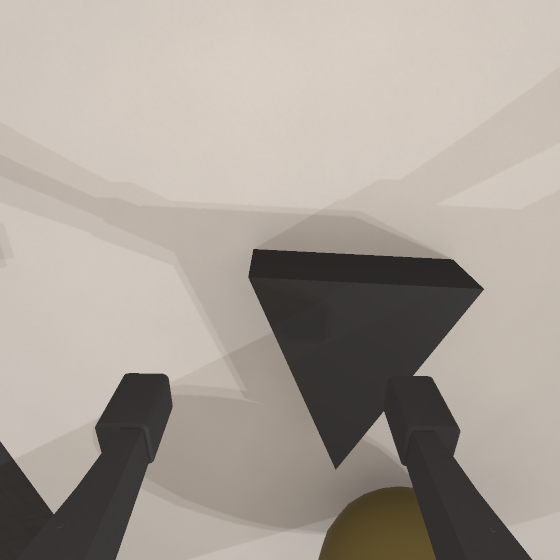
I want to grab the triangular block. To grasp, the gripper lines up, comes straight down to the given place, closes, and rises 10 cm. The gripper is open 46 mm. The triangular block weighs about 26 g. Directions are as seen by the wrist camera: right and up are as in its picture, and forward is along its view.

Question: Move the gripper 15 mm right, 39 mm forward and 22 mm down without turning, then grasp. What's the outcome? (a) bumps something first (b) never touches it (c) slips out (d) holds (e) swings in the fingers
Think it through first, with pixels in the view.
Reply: Open fingertips: [253, 424] and [398, 425]
Their height above the table: 5 mm
Way in: clear.
The fingers overlap it by 12 mm from their tips.
Width at the pads: 6 mm
Once gripped, the pads press on it about 25° from head-on.
Weight: about 26 g
Center of mass: [348, 336], 36 mm horizontally from the middle of where it's gripped
The pads can hold that.
Answer: d

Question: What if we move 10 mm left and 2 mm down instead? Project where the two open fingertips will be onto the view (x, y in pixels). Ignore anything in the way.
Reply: [123, 400] and [336, 402]

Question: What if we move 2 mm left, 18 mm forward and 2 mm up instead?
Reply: [181, 362] and [357, 364]

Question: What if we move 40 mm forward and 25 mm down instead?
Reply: [206, 431] and [350, 433]

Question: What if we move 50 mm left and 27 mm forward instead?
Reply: [21, 363] and [182, 365]
